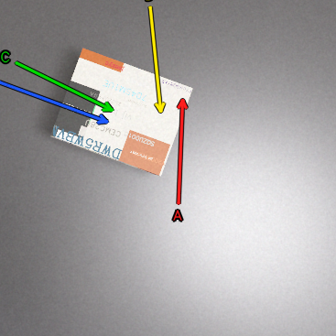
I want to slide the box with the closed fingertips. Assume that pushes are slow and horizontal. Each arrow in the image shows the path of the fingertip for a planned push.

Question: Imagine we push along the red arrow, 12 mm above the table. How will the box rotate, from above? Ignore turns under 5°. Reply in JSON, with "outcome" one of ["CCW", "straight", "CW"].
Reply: {"outcome": "CCW"}
